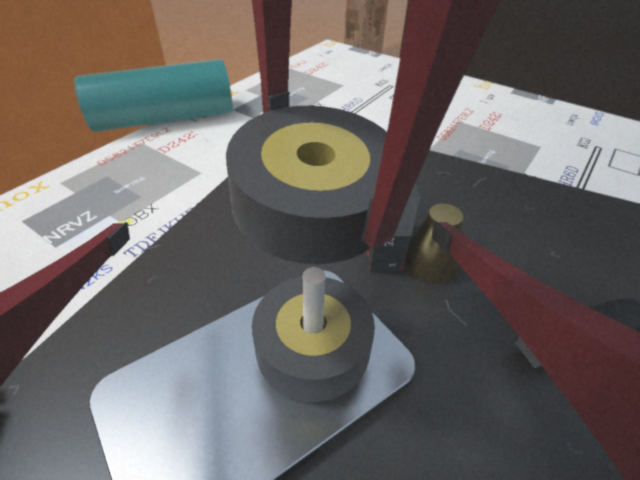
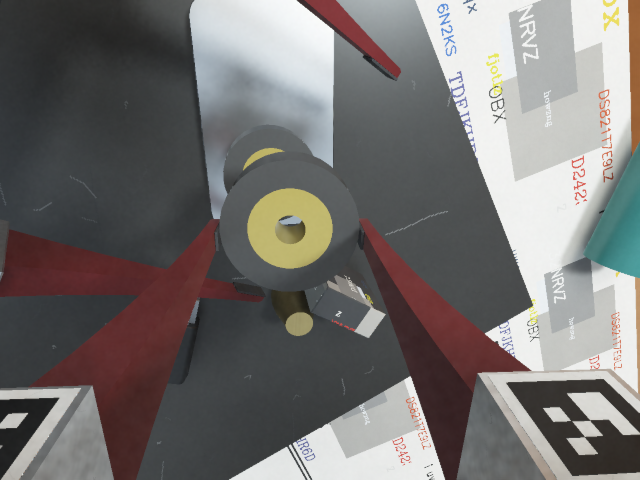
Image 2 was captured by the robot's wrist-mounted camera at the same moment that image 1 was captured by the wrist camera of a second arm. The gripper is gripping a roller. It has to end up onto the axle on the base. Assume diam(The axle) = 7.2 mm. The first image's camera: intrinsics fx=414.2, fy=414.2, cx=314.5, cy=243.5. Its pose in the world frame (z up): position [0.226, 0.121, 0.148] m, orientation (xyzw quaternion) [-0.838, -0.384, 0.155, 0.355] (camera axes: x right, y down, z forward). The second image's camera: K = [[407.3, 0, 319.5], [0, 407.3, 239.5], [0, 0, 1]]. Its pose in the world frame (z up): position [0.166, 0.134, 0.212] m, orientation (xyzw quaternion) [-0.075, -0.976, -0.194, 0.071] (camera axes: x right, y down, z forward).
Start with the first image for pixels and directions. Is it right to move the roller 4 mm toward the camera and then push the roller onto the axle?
Not yet. Swing the roller's tail end 2.8° left and 5.0° away from the camera, pivoting on its leading end. Then make that move, and guide it straight on.
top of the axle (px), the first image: (314, 275)
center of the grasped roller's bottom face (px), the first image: (312, 203)
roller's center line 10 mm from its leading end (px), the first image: (314, 175)
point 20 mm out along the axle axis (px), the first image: (314, 228)
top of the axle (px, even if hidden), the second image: (275, 191)
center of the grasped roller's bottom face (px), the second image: (290, 213)
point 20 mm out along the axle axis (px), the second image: (278, 205)
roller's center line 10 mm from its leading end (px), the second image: (290, 222)
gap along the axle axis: 26 mm
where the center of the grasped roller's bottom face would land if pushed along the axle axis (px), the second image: (283, 194)
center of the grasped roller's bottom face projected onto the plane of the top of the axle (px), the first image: (311, 266)

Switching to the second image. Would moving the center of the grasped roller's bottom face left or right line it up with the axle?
left
